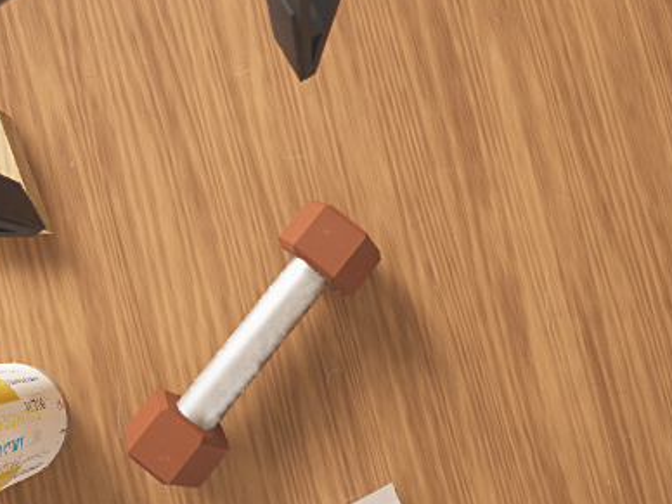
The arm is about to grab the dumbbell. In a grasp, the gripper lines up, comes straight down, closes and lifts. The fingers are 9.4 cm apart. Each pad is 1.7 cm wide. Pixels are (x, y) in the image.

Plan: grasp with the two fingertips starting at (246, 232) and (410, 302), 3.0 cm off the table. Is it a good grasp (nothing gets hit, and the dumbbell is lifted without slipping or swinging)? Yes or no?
No
